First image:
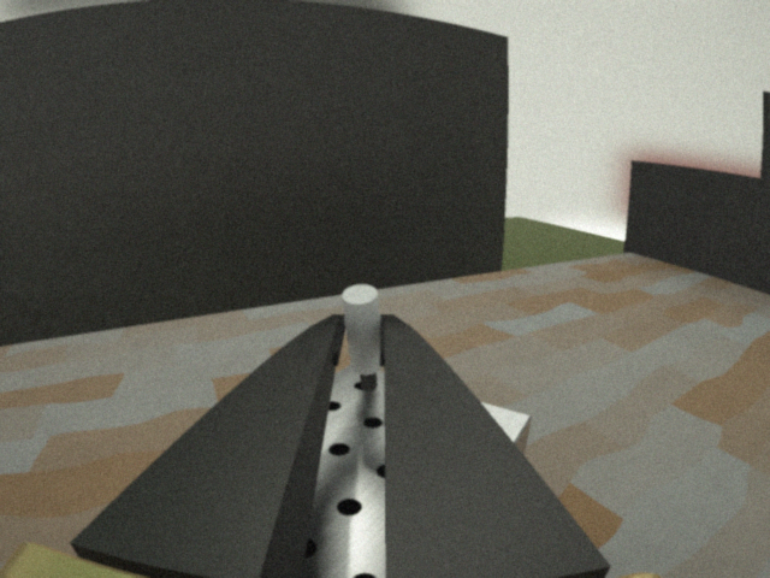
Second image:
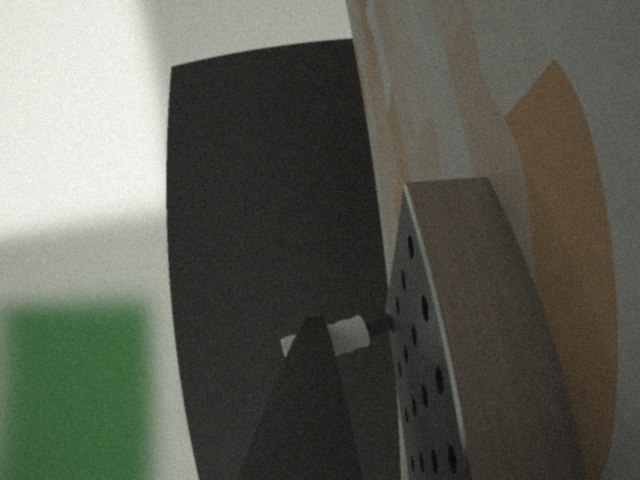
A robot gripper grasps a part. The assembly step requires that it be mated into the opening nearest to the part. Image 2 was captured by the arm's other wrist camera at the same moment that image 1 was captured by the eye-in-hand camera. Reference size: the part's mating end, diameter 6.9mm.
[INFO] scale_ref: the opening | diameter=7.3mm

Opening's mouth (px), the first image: (362, 385)
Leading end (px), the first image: (369, 385)
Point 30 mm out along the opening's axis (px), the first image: (360, 319)
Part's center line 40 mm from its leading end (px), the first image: (361, 307)
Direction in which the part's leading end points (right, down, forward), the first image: [0.05, 0.83, 0.55]
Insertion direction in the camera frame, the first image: [0.00, 0.95, 0.31]
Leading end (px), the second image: (391, 321)
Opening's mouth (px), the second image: (392, 325)
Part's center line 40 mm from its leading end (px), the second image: (299, 350)
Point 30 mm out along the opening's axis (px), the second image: (323, 332)
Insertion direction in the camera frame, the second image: [0.99, -0.10, -0.04]
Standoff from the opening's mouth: 1.1 mm
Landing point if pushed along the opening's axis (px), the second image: (393, 321)
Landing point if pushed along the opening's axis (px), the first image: (369, 387)

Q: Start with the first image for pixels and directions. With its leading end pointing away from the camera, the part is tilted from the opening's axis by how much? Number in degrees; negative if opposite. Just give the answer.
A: 16

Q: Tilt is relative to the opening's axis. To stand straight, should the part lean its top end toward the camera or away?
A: away

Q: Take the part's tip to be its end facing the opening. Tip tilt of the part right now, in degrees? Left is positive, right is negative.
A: -4°

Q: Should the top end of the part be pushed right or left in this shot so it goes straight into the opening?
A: Right.

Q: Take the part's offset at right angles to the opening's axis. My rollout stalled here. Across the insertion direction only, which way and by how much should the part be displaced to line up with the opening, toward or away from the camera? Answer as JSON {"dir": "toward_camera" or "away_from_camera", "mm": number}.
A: {"dir": "away_from_camera", "mm": 1.8}

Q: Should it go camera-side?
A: No.
